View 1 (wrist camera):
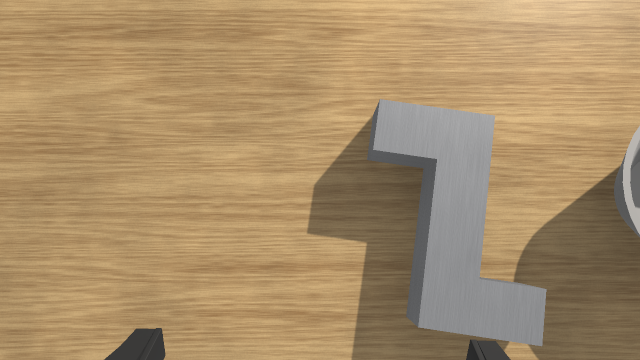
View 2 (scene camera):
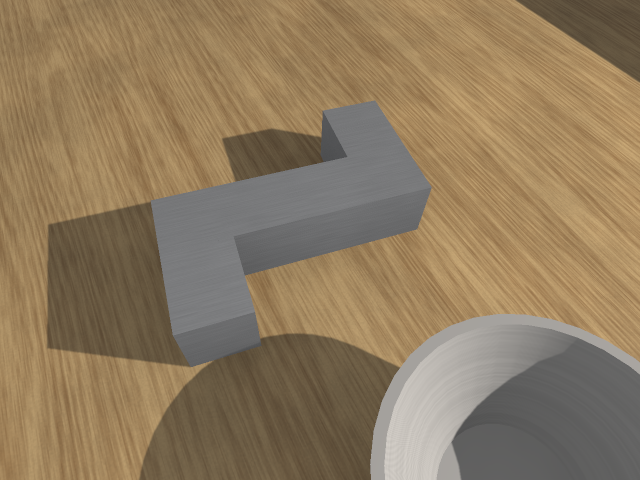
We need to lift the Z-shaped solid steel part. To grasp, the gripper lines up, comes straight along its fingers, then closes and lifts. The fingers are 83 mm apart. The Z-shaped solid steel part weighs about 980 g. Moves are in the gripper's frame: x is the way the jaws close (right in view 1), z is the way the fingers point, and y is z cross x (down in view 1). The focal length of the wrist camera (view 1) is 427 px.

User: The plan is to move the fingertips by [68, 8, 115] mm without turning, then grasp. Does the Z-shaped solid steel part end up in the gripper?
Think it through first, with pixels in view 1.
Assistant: Open fingertips: [371, 200] and [527, 205]
Their height above the table: 10 mm
Way in: clear.
The fingers overlap it by 24 mm from their tips.
Width at the pads: 28 mm
Once gripped, the pads press on it about 5° from head-on.
Weight: about 980 g
Center of mass: [449, 219]
The pads can hold that.
Answer: Yes.
